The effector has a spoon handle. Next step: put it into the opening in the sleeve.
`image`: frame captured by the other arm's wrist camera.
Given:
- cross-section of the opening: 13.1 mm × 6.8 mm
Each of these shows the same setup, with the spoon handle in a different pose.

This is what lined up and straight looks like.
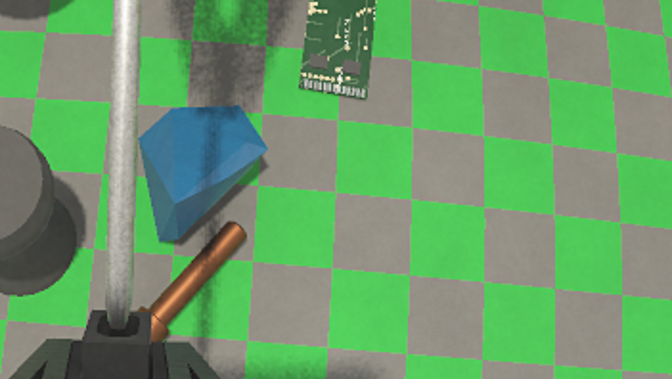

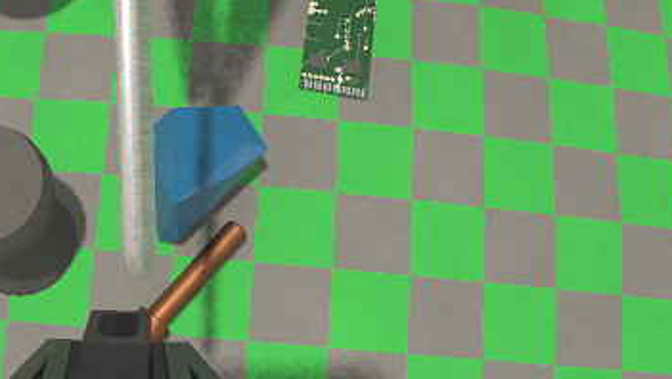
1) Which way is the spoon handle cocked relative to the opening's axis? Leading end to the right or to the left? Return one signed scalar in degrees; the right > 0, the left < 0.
3.3
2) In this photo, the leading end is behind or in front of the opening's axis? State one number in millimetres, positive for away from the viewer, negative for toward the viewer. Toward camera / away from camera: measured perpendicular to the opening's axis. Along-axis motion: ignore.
3.4
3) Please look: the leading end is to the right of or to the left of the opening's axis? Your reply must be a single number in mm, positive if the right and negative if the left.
3.2
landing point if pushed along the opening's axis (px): (138, 319)

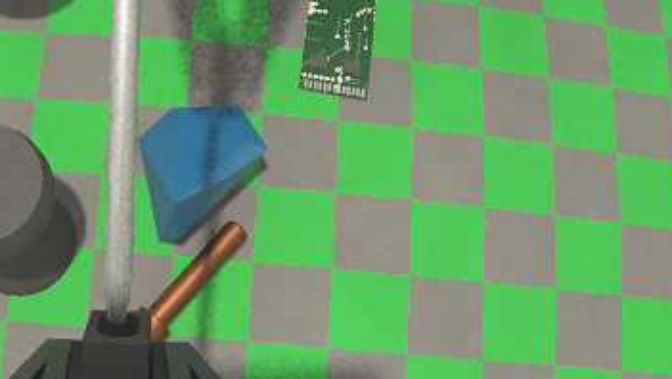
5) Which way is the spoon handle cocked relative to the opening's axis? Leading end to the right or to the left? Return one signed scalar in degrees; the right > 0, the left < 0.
0.1
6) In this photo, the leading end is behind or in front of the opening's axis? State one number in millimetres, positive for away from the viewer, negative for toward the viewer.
-0.8
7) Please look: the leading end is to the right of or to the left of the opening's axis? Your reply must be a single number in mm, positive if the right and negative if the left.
-0.2
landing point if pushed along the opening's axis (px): (117, 326)

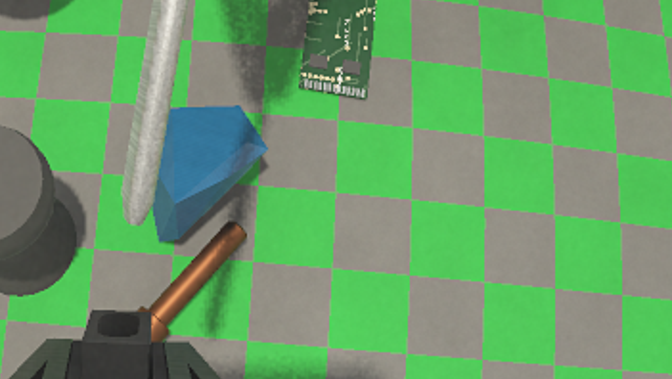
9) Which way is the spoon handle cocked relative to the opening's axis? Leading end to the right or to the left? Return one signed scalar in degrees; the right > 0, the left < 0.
-7.6
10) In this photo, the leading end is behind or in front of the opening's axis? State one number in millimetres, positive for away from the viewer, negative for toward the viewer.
-1.8
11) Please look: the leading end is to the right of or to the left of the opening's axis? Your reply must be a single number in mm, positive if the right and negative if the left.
1.8
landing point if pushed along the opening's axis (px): (129, 328)

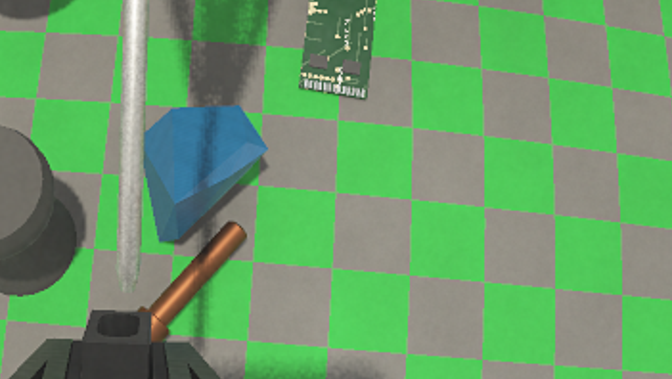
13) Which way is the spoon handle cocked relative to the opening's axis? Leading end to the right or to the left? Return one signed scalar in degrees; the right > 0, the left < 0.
0.0
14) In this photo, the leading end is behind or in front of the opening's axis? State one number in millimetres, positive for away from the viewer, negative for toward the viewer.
18.7
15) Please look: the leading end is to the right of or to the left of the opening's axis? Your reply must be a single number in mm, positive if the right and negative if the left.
1.4
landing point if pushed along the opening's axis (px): (127, 294)

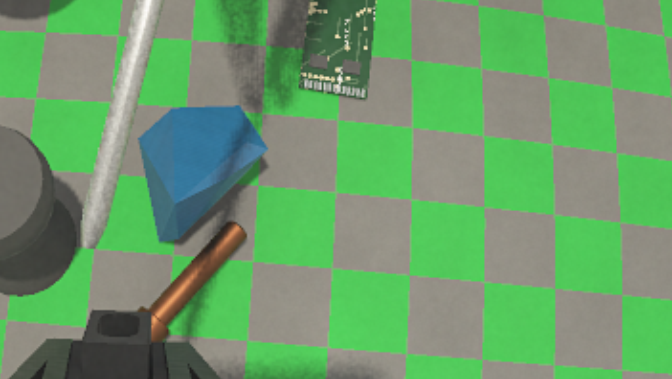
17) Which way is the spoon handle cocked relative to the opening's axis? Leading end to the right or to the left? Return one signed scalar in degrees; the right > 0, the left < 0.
-12.3
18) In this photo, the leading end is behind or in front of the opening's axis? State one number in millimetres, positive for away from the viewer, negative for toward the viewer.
5.9
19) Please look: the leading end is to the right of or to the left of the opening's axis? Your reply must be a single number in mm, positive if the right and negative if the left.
-5.2
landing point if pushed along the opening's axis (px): (87, 313)

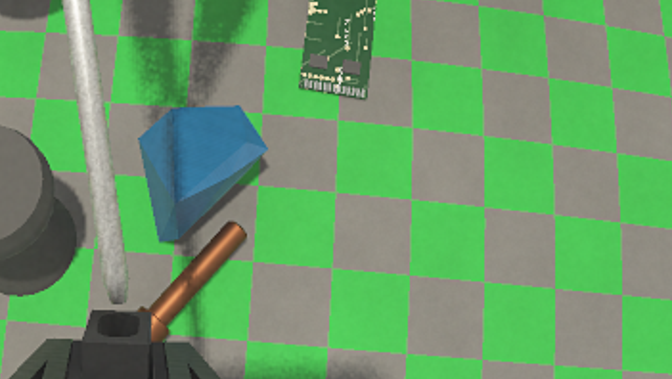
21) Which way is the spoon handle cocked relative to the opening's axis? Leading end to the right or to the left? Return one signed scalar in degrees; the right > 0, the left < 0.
9.4
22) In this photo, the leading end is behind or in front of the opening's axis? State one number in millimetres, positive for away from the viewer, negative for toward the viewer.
0.3
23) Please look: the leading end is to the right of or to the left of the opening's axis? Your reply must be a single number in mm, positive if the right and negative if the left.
-0.1
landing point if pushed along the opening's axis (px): (117, 324)
